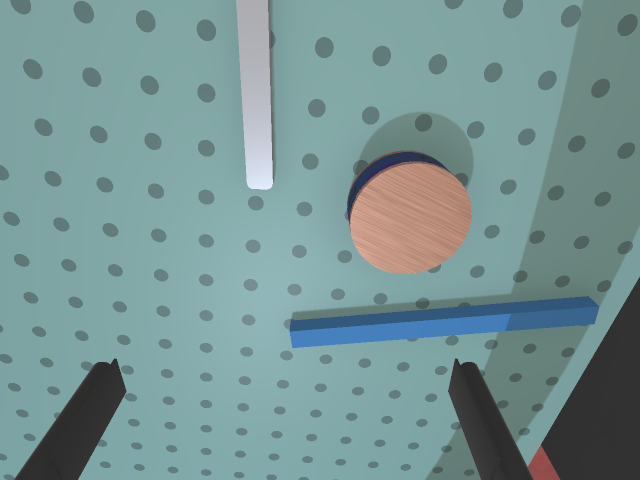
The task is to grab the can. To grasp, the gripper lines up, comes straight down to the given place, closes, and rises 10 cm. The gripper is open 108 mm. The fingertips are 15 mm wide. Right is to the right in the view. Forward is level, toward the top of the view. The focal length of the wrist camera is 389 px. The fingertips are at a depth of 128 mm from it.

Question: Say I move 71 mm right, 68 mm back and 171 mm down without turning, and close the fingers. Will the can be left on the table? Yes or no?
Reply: Yes
